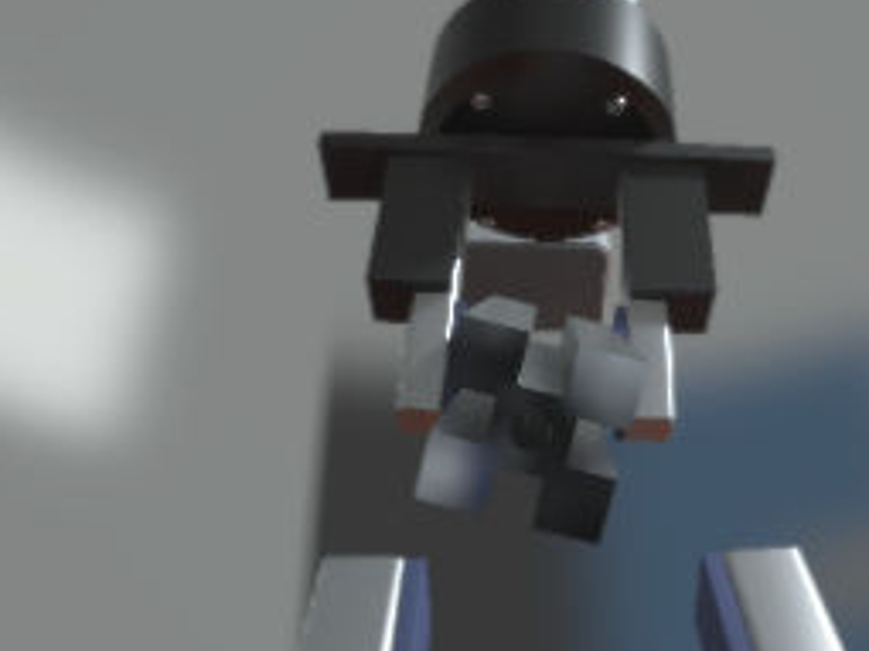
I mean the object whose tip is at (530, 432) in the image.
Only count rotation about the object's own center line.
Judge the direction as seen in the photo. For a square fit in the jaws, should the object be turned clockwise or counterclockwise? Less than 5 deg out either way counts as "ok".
counterclockwise
